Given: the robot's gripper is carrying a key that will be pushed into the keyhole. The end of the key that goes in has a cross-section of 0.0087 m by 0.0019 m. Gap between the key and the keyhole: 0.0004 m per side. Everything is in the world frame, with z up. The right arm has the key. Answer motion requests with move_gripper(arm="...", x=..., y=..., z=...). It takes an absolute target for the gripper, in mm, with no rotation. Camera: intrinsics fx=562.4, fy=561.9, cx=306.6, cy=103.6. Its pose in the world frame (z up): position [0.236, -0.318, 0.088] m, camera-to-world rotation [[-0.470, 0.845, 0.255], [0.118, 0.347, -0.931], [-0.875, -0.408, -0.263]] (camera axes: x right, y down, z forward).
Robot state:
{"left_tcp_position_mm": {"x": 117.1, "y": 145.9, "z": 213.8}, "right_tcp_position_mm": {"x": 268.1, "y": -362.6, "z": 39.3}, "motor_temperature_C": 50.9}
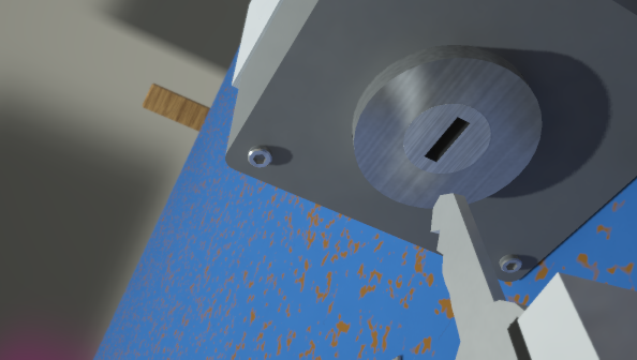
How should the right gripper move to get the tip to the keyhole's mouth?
move_gripper(arm="right", x=260.6, y=-371.6, z=39.4)
